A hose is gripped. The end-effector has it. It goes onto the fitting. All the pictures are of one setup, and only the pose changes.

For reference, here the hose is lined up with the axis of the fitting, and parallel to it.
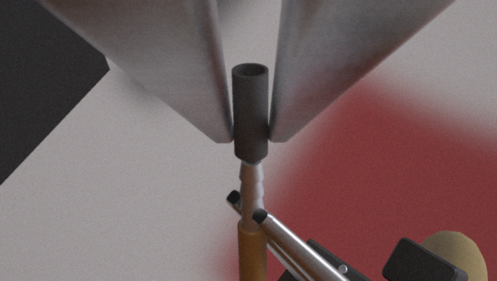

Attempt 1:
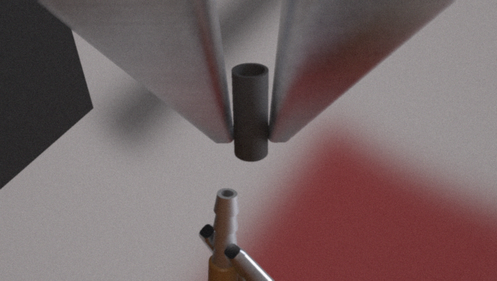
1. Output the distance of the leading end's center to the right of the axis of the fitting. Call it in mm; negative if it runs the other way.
+7.1
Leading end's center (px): (251, 152)
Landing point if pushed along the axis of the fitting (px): (248, 185)
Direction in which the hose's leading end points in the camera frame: [0.02, 0.86, 0.52]

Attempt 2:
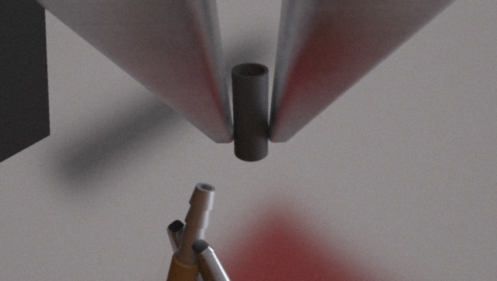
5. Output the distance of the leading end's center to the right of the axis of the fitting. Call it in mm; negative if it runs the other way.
+11.7
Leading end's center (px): (251, 152)
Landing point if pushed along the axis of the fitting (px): (239, 193)
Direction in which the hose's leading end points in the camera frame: [0.02, 0.86, 0.52]

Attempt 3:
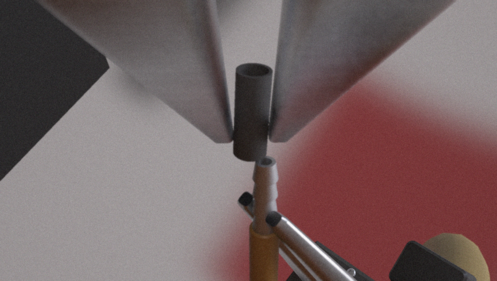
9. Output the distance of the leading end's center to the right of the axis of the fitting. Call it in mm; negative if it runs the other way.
-5.2
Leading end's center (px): (249, 152)
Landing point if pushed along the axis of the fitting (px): (249, 153)
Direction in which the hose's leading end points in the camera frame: [-0.04, 0.85, 0.52]
